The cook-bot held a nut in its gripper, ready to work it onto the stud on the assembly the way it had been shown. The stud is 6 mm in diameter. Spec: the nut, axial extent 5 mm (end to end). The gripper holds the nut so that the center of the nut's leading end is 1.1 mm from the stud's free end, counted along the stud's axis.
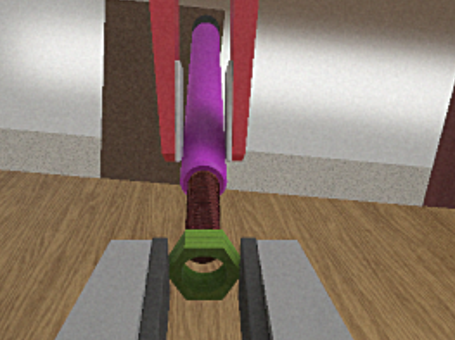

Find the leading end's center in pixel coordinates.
(204, 254)
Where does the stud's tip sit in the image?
(202, 250)
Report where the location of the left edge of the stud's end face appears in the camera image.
(183, 249)
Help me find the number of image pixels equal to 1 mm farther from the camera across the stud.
5.1
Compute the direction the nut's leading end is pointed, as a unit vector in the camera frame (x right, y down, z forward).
[0.00, -0.56, 0.83]
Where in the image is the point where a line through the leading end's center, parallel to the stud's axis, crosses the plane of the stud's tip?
(204, 250)
